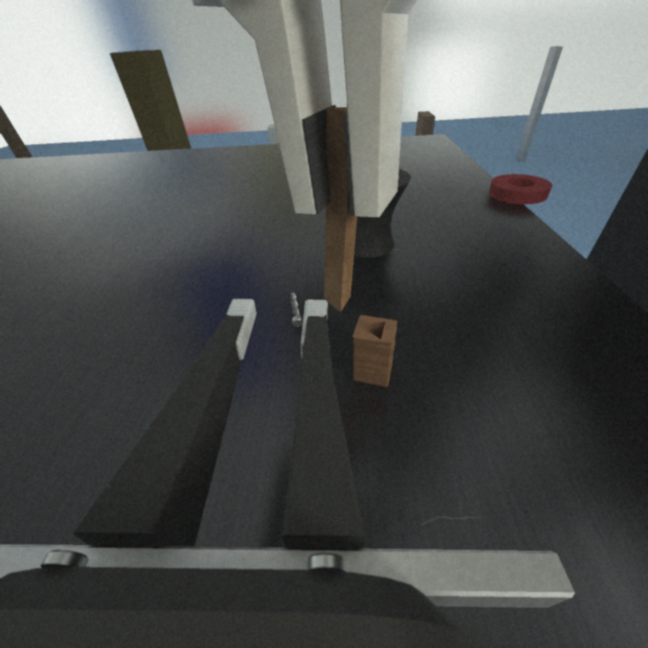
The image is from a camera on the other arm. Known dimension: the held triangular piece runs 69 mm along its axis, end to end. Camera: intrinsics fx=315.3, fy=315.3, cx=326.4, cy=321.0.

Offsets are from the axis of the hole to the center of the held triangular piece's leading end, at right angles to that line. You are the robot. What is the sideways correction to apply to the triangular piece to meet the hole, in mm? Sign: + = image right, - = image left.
+16.2 mm
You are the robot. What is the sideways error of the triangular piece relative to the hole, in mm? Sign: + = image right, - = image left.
-16.2 mm
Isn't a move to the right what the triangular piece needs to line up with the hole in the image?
Yes
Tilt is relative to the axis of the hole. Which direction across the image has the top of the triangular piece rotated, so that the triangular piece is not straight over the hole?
Right
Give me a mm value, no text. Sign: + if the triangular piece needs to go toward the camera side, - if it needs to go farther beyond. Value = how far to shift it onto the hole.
3.4
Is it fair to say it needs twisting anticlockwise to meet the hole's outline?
Yes
